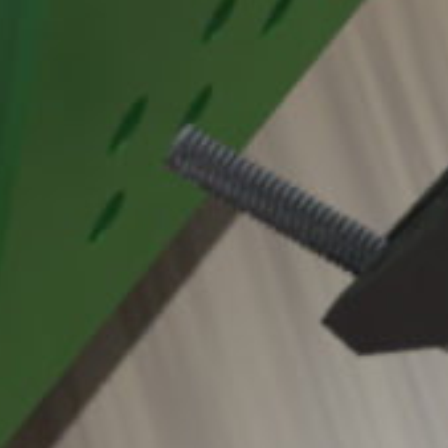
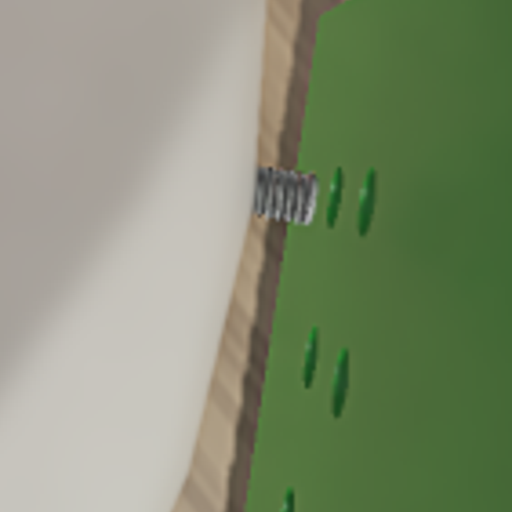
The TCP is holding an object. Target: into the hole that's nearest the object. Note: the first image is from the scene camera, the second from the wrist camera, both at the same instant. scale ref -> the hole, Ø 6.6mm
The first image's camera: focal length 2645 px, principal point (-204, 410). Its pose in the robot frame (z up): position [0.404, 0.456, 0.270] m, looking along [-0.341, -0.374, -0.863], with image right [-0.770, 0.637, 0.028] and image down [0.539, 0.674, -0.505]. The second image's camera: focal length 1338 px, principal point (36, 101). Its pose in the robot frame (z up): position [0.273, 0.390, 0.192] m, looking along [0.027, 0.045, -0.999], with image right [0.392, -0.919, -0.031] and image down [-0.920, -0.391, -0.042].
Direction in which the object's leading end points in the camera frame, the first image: [-0.81, -0.52, 0.28]
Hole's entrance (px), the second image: (367, 202)
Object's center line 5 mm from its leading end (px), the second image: (257, 190)
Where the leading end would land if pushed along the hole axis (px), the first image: (131, 119)
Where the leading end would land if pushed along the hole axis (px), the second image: (367, 207)
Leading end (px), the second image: (311, 199)
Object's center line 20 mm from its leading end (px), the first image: (360, 252)
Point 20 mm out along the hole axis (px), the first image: (308, 230)
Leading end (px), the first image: (177, 146)

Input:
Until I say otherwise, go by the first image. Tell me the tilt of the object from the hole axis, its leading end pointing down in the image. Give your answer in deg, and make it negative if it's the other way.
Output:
0.1

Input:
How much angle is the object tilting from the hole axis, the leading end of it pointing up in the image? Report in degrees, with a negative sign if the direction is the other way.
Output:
-0.1
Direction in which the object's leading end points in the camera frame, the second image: [0.99, 0.15, -0.04]
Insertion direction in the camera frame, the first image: [-0.81, -0.52, 0.28]
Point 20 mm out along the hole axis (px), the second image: (152, 168)
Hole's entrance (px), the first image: (128, 125)
